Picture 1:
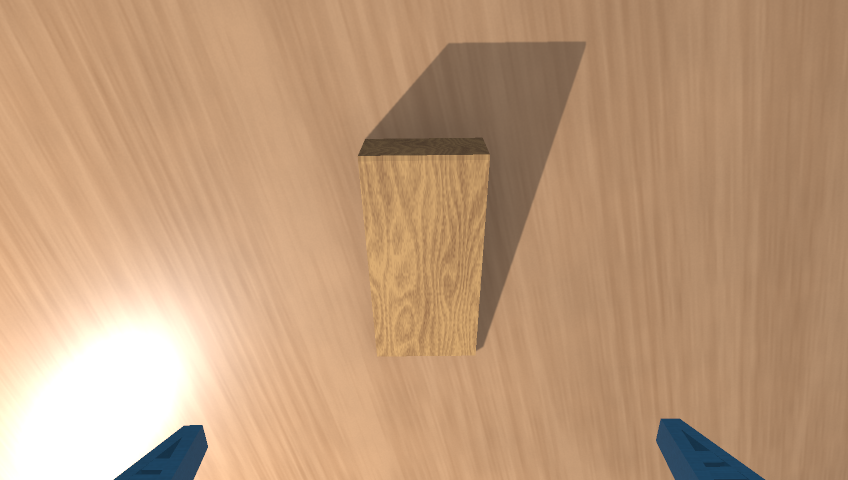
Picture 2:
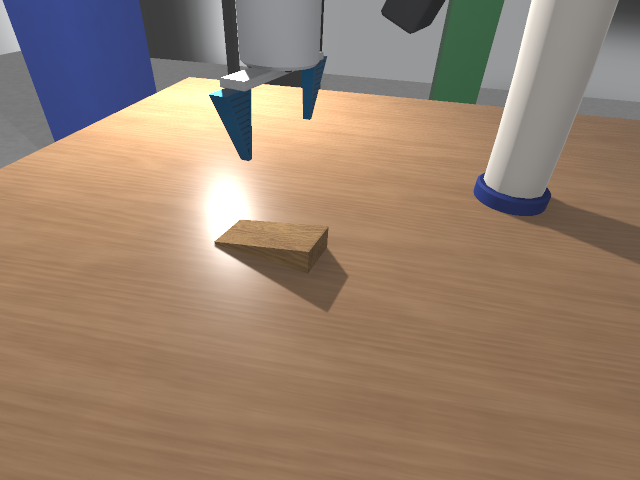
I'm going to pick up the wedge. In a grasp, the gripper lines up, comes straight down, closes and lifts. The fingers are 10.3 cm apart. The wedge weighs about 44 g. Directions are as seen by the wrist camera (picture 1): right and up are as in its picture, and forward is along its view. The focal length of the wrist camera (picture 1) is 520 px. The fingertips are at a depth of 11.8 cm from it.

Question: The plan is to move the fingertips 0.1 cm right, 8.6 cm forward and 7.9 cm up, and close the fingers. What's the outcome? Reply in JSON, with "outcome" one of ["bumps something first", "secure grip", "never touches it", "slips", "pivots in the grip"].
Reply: {"outcome": "secure grip"}

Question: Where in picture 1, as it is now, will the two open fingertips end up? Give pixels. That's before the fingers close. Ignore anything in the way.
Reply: (299, 152) and (562, 148)
